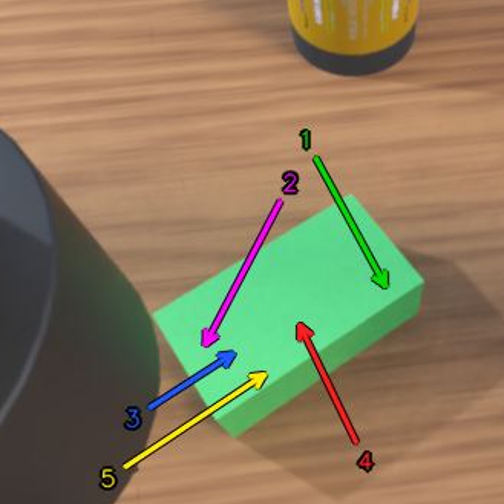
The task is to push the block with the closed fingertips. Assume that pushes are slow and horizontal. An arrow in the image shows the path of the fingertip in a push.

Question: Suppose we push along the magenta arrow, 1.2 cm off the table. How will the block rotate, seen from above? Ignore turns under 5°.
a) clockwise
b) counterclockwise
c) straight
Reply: b
